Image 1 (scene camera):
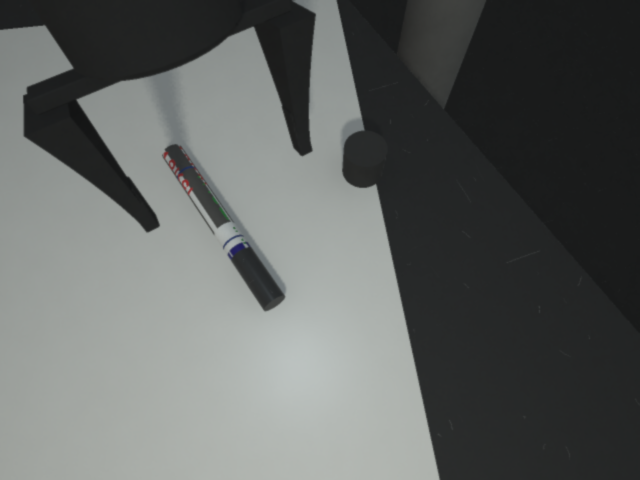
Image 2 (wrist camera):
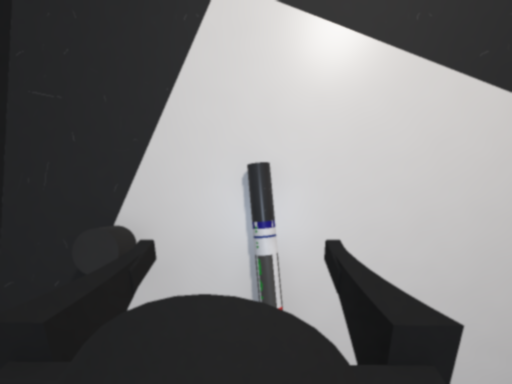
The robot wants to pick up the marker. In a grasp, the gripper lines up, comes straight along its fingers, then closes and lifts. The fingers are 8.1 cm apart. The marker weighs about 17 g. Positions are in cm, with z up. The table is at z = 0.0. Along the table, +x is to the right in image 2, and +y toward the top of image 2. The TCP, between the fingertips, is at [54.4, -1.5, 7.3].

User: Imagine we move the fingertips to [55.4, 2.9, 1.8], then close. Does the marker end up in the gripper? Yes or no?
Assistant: No

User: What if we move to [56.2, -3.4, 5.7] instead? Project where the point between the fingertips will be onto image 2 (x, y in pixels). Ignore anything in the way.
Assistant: [274, 281]

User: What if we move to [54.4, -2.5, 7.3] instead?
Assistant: [239, 269]

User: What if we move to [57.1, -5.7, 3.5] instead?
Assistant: [289, 310]

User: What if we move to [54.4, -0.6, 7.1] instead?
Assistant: [239, 230]
